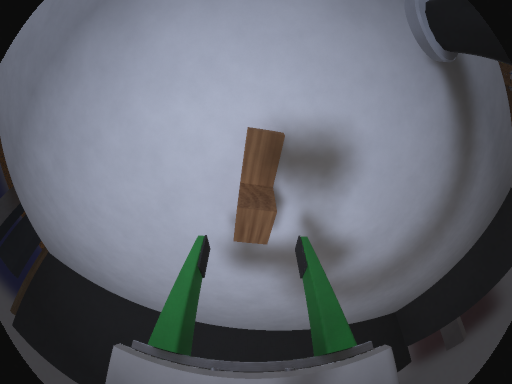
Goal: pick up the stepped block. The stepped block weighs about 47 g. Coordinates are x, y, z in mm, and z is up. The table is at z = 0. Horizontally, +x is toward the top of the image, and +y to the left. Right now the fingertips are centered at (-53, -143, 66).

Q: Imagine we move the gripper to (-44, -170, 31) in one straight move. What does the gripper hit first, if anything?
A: The stepped block
